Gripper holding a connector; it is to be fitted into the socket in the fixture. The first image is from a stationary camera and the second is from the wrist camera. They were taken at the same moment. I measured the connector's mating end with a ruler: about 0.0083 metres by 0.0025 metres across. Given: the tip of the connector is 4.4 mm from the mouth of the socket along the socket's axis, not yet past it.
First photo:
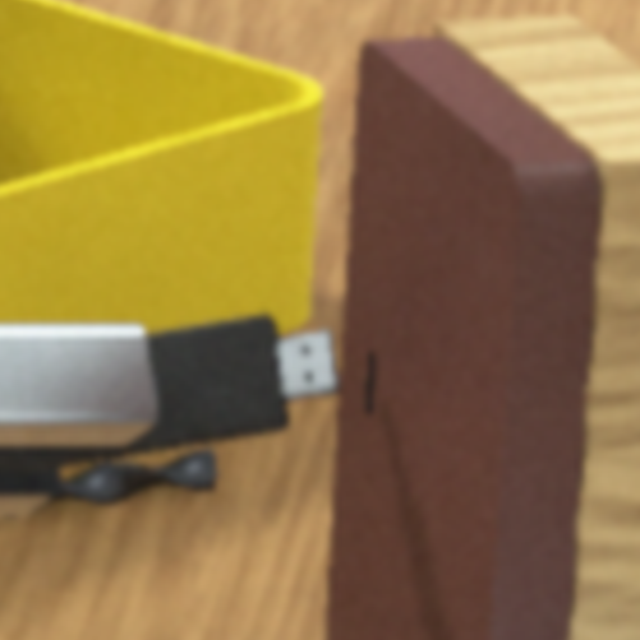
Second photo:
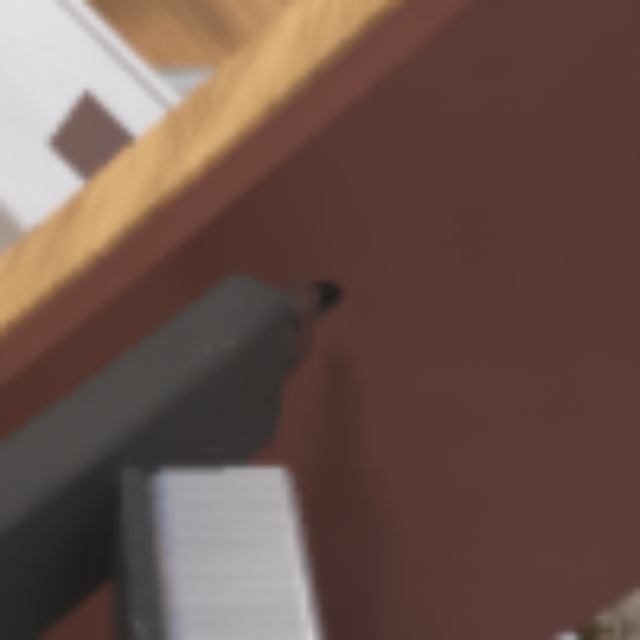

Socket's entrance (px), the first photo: [370, 383]
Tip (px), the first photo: [334, 362]
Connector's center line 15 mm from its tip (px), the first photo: [219, 381]
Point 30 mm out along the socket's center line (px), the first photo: [144, 398]
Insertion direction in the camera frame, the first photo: [0.95, -0.03, 0.32]
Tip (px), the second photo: [303, 317]
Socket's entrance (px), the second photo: [300, 313]
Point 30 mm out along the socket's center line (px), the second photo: [257, 568]
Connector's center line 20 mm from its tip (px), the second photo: [155, 438]
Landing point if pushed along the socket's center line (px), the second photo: [308, 285]
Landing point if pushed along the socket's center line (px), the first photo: [367, 360]
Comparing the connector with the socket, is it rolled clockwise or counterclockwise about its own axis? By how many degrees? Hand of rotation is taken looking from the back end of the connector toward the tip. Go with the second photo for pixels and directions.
40° counterclockwise
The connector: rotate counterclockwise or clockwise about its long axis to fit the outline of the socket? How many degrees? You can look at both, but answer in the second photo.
40° clockwise
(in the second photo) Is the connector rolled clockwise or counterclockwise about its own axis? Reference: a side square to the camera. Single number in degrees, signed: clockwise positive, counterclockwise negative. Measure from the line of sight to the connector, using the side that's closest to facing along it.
-34
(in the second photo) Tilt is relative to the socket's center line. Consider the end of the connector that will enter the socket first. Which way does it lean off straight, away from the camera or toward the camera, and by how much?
Away from the camera, 2°
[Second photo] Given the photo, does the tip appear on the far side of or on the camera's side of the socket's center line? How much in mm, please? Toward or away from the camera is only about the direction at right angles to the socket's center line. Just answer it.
3 mm to the camera's side
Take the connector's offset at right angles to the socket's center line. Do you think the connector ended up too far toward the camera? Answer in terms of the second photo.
Yes
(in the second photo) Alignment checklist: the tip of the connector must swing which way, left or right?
left
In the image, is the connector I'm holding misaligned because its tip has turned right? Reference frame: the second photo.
Yes
